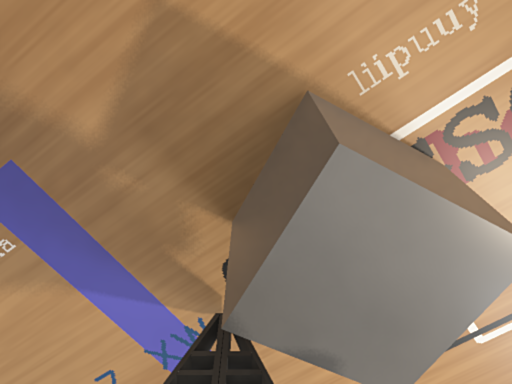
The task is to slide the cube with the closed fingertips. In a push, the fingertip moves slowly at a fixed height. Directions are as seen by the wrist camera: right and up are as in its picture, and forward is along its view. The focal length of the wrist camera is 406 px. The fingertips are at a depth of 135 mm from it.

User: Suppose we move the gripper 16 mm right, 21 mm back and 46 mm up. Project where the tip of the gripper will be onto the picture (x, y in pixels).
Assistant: (276, 183)

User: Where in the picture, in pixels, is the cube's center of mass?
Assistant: (349, 232)

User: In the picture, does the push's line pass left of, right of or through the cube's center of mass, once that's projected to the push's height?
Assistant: Left of it

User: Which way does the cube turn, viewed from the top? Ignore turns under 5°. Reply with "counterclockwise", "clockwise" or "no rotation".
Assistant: clockwise
